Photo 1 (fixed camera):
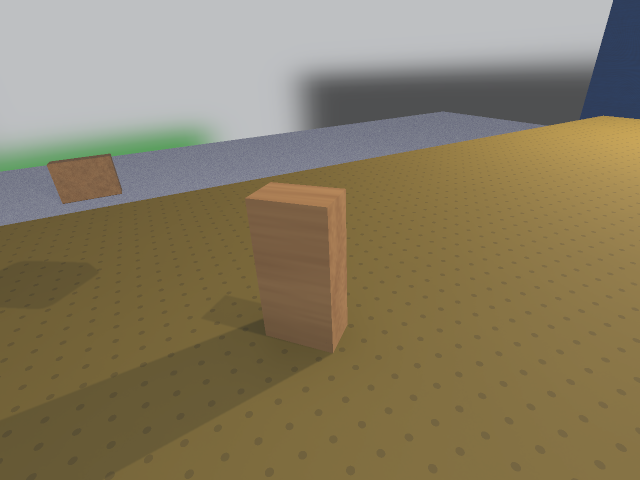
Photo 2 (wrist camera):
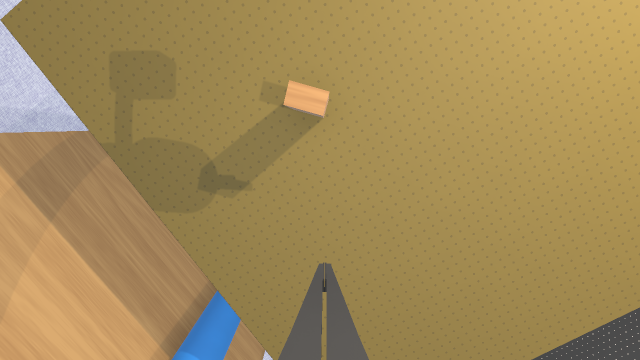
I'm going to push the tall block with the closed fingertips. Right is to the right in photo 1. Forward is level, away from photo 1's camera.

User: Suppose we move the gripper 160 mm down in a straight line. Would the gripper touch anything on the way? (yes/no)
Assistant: no
